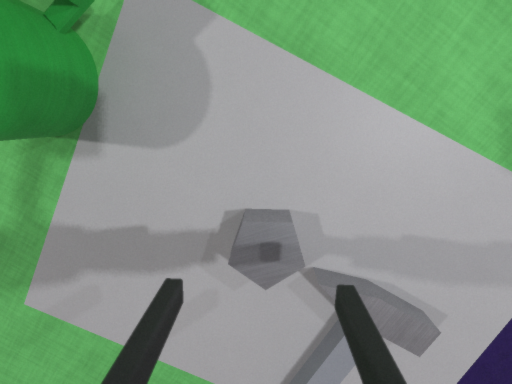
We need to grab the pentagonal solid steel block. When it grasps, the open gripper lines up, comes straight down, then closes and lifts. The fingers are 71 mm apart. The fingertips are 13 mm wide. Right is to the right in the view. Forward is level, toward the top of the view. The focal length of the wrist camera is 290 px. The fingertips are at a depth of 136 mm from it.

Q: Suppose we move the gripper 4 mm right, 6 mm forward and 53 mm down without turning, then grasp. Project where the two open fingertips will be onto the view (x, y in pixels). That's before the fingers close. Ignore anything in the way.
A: (211, 234) and (321, 238)

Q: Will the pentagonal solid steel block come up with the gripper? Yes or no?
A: No
